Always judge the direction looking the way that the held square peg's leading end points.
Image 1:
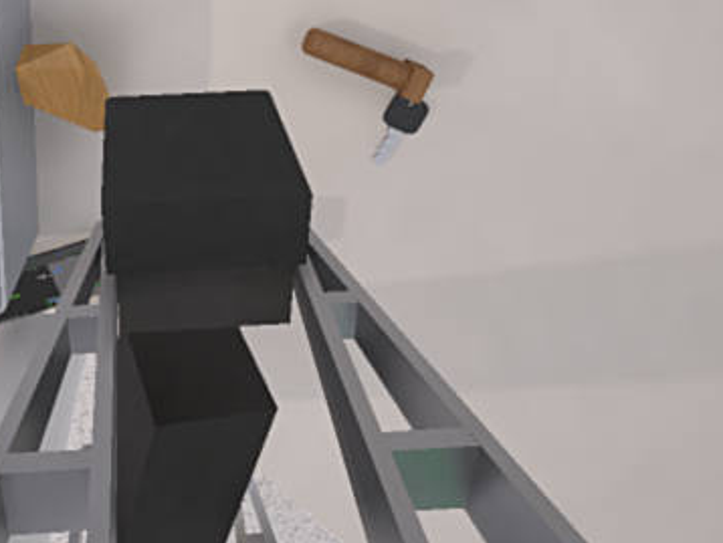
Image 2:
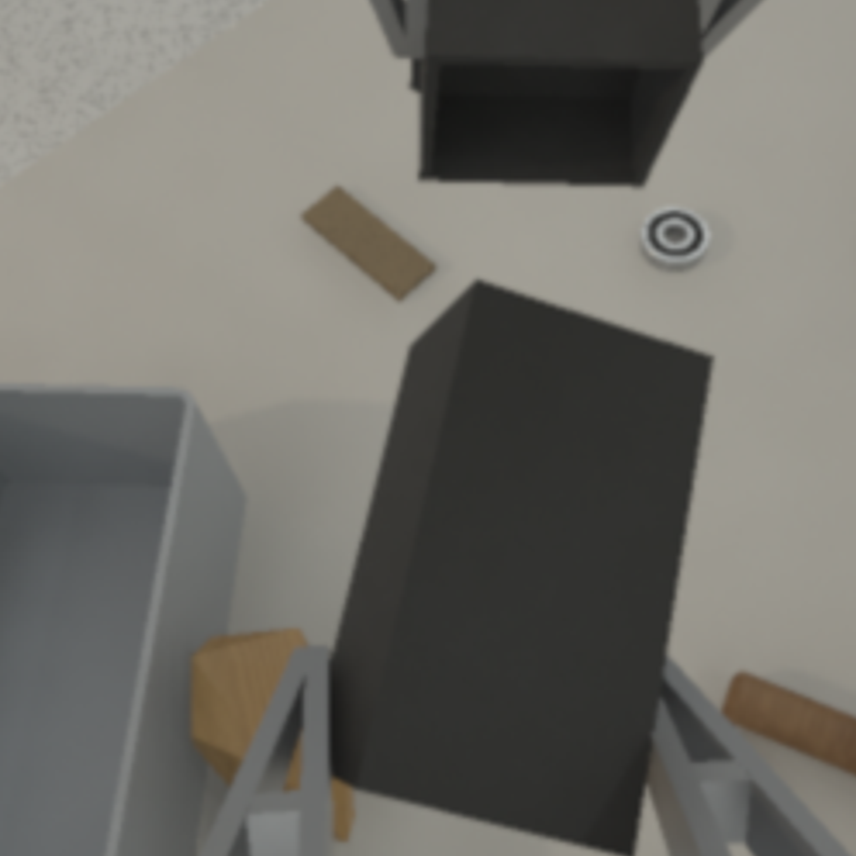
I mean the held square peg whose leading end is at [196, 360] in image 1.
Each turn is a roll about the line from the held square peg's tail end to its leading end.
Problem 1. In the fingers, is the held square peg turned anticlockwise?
No
